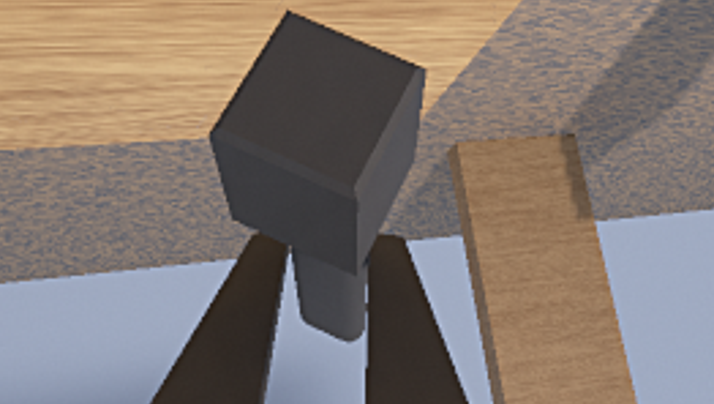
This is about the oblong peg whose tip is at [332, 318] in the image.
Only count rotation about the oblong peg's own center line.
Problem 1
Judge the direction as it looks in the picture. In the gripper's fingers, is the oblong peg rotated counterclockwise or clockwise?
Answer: Clockwise
